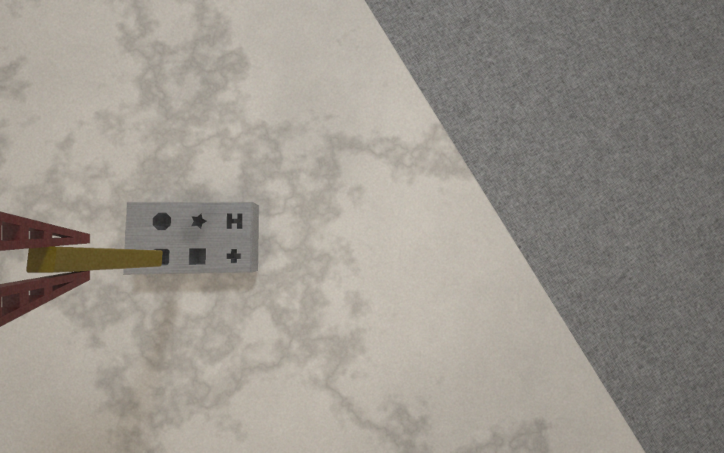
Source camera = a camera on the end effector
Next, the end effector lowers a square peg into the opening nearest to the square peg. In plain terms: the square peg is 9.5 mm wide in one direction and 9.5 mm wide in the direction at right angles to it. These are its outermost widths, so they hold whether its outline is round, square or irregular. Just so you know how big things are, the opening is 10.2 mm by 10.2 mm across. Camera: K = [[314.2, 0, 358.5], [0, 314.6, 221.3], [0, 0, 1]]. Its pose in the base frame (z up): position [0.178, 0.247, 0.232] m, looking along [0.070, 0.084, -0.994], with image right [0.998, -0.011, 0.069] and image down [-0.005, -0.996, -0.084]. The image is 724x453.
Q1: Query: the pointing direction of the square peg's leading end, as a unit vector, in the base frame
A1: [0.00, -0.03, -1.00]

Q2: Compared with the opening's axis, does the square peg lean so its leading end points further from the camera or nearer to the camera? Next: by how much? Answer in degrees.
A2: 0°

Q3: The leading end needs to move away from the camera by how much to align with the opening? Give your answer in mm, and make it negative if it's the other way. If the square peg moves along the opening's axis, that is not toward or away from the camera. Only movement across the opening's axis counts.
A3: +8.1

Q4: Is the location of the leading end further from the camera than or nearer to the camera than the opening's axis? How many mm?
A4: nearer, 8.1 mm

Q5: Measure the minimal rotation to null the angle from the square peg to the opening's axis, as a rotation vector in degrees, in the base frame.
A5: [1, 0, 0]

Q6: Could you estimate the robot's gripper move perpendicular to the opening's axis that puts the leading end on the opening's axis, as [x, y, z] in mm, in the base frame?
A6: [-8.1, 0.3, 0.0]

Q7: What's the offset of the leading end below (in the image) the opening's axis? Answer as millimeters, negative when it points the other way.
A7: +0.6

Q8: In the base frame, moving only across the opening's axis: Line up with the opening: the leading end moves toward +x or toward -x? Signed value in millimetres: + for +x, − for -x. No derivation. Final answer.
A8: -8.1
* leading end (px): (153, 258)
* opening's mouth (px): (160, 257)
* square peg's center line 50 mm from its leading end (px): (85, 259)
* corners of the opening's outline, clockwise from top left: (152, 249), (168, 249), (168, 264), (151, 265)
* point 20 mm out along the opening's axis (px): (141, 258)
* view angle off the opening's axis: 28°
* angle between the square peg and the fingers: 7°
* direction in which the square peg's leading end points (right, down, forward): [-0.07, 0.11, 0.99]
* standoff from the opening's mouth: 22.2 mm
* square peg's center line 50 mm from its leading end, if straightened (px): (84, 262)
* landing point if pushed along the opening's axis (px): (173, 257)
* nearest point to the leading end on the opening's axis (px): (139, 258)
